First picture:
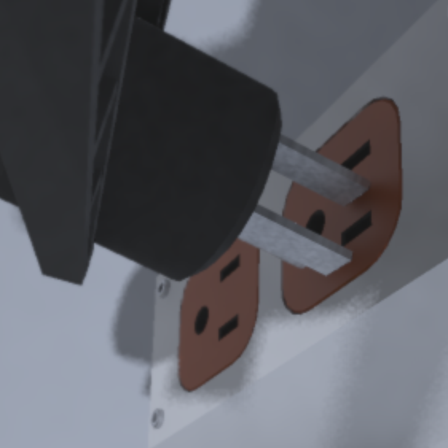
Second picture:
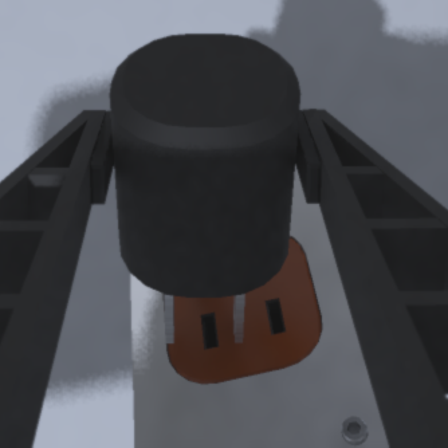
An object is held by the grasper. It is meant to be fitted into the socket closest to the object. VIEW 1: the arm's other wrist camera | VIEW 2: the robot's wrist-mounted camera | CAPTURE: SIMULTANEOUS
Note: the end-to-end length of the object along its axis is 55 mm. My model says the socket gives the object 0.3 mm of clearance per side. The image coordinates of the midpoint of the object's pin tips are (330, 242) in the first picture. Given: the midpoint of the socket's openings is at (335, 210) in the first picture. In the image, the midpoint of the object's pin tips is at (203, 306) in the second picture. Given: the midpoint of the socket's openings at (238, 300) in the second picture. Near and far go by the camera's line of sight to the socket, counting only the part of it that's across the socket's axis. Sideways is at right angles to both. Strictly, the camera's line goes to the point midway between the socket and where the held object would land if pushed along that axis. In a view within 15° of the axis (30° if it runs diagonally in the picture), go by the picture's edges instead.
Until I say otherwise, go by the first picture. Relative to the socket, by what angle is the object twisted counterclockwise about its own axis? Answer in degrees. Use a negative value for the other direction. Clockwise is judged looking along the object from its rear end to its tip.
-5
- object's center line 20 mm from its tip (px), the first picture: (222, 188)
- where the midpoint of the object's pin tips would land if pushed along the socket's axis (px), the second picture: (205, 310)
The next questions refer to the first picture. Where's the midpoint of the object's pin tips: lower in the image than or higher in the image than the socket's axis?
lower
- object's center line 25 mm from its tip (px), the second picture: (204, 212)
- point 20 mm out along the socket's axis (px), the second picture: (219, 230)
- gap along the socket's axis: 1.5 mm
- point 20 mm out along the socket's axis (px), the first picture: (226, 178)
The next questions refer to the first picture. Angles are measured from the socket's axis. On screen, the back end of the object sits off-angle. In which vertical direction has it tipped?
Up
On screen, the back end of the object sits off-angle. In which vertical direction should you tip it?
Down
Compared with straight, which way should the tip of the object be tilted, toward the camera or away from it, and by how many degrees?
Away from the camera, 7°
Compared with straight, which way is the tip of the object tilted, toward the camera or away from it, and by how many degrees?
Toward the camera, 7°
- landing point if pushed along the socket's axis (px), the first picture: (338, 244)
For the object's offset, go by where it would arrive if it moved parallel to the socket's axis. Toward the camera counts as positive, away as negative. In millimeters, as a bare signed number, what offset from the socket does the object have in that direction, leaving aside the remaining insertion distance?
4.5
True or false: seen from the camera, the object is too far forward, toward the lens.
True
